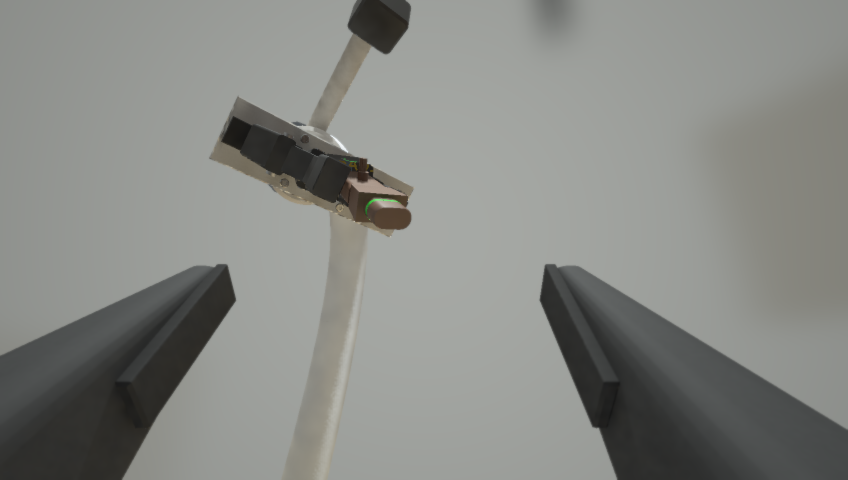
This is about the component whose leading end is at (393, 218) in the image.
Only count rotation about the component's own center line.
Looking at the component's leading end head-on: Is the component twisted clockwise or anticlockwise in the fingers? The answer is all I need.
anticlockwise
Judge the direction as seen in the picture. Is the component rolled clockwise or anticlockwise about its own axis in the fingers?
anticlockwise
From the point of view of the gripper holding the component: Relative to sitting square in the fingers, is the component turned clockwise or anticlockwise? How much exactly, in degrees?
20.2° clockwise
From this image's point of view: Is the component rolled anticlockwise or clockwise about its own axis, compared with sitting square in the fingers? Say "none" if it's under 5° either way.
anticlockwise
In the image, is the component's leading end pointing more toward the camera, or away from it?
toward
